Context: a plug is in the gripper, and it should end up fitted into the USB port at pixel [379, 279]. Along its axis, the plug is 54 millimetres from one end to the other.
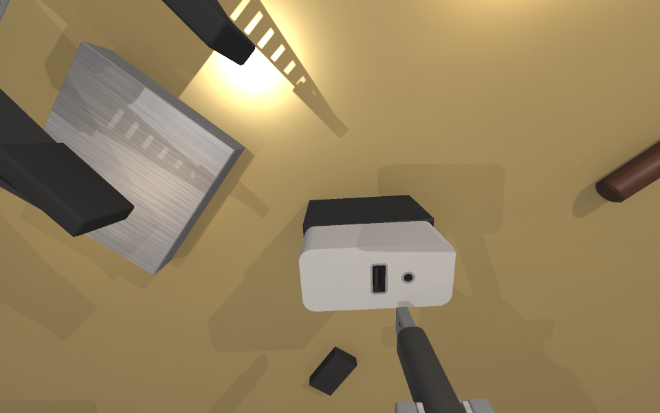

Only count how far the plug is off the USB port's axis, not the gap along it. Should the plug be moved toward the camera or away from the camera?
toward the camera
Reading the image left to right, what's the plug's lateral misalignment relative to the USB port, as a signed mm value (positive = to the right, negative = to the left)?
+3 mm
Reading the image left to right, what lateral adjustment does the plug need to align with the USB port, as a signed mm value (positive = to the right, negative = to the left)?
-3 mm
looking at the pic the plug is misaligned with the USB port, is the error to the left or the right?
to the right
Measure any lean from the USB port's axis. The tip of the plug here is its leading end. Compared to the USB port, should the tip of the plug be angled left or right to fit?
Right.
